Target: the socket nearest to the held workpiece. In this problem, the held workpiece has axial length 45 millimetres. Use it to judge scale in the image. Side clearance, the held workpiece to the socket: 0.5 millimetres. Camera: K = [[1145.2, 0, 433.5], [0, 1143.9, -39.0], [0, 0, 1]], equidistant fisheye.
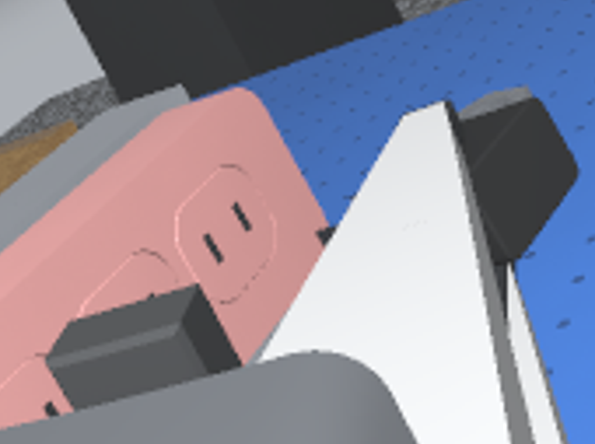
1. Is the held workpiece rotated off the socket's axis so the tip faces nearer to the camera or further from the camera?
further

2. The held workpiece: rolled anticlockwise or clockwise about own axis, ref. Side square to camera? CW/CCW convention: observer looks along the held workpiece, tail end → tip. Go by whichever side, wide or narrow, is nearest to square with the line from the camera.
anticlockwise

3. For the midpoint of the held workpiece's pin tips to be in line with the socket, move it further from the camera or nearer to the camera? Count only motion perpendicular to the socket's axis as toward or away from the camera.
further

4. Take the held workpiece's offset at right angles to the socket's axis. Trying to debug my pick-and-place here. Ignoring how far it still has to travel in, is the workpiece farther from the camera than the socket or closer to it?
Closer
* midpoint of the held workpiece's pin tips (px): (342, 227)
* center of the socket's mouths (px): (228, 232)
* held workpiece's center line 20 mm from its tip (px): (418, 206)
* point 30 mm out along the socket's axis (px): (335, 207)
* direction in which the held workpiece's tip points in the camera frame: [-0.73, 0.34, 0.59]
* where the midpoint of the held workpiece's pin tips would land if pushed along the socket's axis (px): (204, 257)
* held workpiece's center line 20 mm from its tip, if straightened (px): (428, 207)
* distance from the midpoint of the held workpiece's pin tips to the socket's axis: 10 mm
